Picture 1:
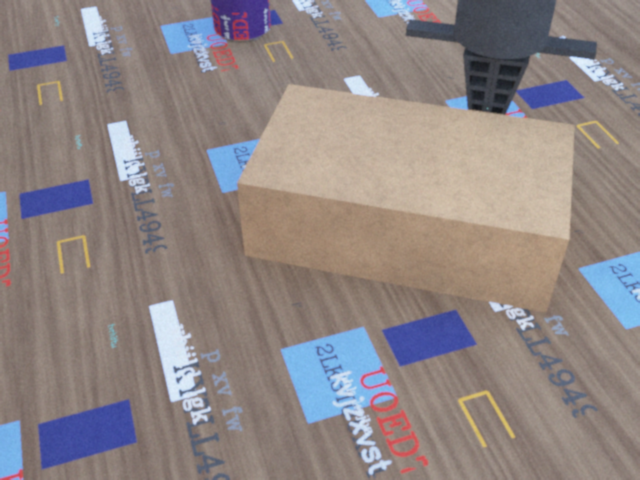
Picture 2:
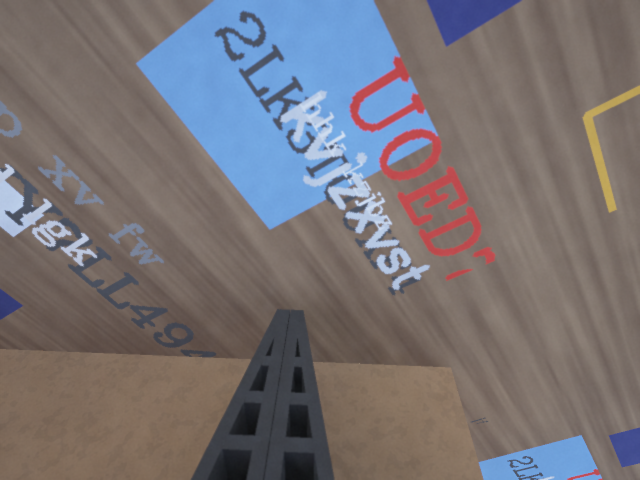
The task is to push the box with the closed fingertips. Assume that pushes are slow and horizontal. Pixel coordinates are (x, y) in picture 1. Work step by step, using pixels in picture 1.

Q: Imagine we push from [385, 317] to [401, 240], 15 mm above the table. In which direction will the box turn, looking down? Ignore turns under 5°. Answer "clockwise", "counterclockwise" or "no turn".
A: Center of mass: [408, 190]
Looking along the push, its line passes 1 mm right of the center of mass.
That leaves almost no lever to turn it.
Answer: no turn
